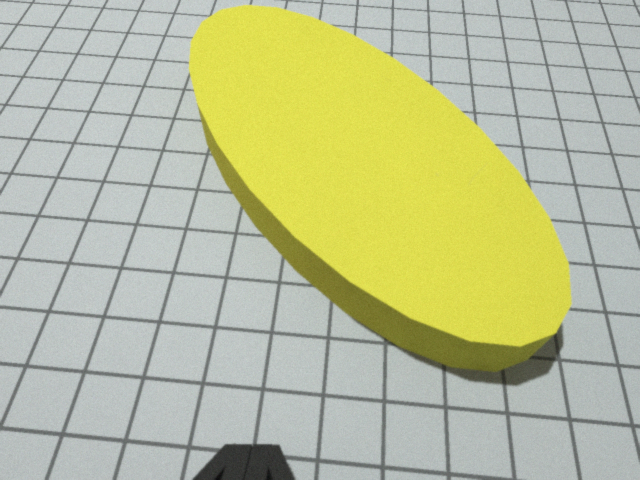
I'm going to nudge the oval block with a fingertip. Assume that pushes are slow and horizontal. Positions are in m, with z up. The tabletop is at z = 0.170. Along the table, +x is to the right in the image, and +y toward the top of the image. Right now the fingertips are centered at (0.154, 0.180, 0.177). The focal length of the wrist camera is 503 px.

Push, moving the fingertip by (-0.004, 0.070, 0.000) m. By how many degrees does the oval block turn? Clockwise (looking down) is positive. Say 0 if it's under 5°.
14

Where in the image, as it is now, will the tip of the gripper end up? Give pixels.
(255, 156)

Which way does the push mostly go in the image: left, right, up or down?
up

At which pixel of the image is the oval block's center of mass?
(349, 156)

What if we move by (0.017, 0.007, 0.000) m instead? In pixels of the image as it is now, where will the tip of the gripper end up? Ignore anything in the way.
(345, 413)

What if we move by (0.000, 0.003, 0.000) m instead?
(253, 438)
